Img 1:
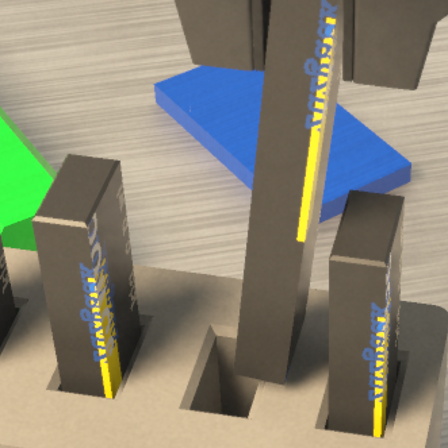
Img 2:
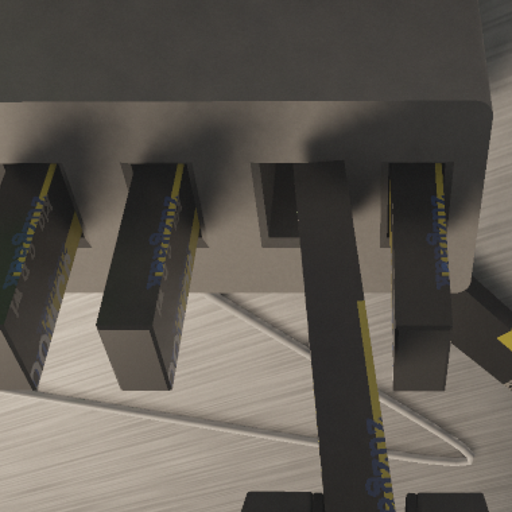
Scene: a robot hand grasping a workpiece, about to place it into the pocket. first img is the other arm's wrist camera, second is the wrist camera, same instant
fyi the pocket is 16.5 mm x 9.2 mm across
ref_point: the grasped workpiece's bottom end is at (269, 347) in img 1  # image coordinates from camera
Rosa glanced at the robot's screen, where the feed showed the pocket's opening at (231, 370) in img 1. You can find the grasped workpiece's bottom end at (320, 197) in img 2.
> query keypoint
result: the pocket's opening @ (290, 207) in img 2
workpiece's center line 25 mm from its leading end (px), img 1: (284, 228)
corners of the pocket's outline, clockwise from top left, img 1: (215, 329), (271, 337), (247, 412), (188, 404)
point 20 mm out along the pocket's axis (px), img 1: (225, 275)
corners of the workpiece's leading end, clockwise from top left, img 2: (296, 164), (340, 160), (342, 228), (301, 231)
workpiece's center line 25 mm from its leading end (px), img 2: (333, 312)
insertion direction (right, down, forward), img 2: [0.01, -0.81, 0.59]
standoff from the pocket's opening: 2.2 mm
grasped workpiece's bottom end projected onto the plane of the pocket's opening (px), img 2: (320, 188)
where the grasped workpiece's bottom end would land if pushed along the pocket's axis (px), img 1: (270, 356)
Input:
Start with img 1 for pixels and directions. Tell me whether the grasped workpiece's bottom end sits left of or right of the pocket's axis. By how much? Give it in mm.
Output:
right, 6.2 mm
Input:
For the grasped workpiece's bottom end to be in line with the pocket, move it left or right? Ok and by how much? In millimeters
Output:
left, 6.2 mm
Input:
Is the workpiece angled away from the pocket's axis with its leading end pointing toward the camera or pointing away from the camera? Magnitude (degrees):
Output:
away, 1.7°
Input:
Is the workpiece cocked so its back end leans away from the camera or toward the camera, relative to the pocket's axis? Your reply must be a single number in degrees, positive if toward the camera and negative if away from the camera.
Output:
1.7
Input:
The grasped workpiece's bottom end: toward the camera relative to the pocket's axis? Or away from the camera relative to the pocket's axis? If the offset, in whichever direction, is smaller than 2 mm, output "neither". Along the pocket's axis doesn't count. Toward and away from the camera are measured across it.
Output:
away
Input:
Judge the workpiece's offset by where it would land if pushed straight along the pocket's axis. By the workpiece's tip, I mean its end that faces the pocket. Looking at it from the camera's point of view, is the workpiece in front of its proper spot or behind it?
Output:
behind
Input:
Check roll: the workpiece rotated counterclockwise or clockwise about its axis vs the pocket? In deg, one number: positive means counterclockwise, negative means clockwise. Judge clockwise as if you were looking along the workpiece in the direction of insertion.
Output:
0.0
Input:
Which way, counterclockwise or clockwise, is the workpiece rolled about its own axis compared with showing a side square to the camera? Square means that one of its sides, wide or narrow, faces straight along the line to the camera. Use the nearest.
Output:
clockwise
